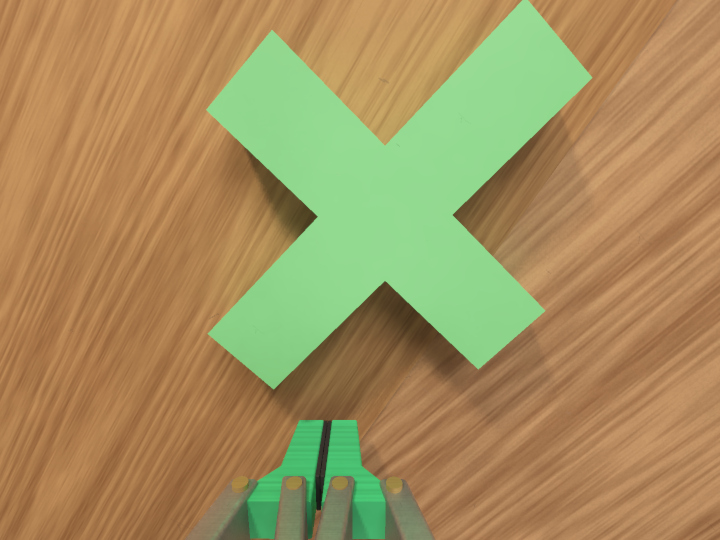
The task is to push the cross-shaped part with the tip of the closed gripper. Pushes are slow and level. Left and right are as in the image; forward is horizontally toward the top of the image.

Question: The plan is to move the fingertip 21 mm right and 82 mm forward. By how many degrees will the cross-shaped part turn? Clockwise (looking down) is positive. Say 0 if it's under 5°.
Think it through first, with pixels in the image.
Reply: The push goes from (328, 435) to (388, 208).
In the image, it goes mostly up.
The center of mass is at (383, 212).
The push's line passes through the center of mass.
Pushing up, through the center of mass, slides it with almost no turn.
Answer: 0

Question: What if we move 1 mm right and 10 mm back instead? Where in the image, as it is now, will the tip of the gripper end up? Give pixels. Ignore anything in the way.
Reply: (330, 458)

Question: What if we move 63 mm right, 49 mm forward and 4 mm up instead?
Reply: (516, 312)

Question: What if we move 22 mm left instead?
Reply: (269, 434)

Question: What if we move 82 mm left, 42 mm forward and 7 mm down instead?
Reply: (98, 317)
